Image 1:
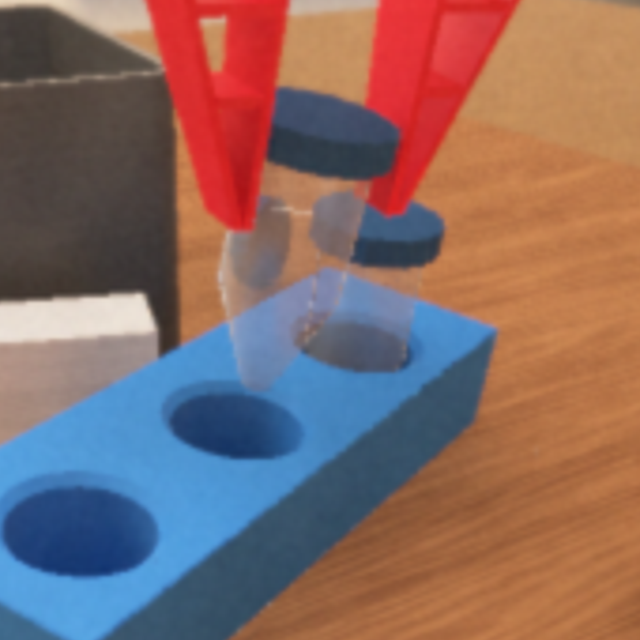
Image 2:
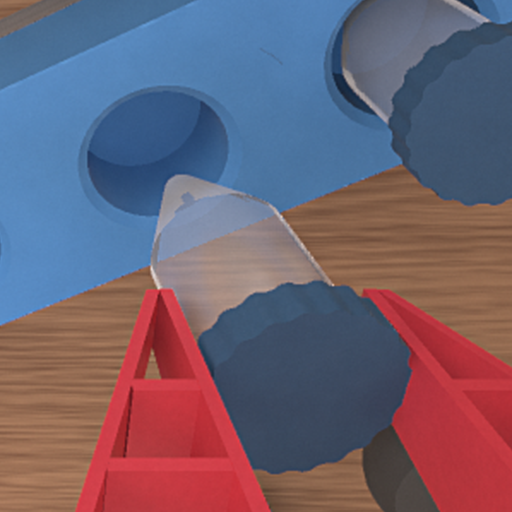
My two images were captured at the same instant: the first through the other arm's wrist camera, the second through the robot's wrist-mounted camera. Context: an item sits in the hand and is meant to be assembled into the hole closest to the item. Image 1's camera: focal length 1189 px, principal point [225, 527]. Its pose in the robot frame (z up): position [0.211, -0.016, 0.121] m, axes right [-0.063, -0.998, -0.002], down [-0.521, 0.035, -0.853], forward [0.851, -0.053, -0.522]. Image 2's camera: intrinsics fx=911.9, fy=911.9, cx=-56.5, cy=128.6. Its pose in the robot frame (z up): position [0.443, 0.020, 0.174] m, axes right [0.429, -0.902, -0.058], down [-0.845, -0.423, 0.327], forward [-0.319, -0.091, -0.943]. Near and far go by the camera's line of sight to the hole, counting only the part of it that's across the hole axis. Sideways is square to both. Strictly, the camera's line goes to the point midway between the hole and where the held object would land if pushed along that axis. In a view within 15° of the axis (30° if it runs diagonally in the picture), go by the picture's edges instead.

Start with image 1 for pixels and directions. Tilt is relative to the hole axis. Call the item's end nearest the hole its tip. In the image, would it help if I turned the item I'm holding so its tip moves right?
Yes

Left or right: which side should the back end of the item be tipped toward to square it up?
Left

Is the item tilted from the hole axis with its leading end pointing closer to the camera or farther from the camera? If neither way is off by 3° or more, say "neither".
neither

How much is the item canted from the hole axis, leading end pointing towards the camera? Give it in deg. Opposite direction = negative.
1
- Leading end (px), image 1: [255, 383]
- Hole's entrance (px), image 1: [238, 417]
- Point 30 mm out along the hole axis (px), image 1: [258, 261]
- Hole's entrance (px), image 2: [159, 160]
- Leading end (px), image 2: [180, 187]
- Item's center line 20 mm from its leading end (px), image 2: [223, 259]
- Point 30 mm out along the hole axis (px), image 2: [204, 258]
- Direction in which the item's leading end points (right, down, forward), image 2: [-0.08, -0.46, 0.88]
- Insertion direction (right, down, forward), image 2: [0.00, -0.43, 0.90]
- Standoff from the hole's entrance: 7 mm
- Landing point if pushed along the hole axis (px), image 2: [170, 167]
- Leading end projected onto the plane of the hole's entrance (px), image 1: [250, 419]
